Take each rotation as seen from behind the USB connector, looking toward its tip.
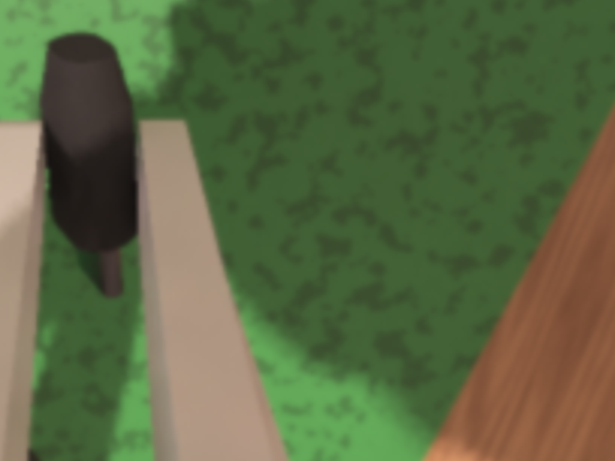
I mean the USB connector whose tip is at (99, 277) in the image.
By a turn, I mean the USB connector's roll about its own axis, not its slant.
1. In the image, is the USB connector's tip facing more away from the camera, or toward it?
Away
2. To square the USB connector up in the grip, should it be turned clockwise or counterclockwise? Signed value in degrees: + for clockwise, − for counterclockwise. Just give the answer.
27.1
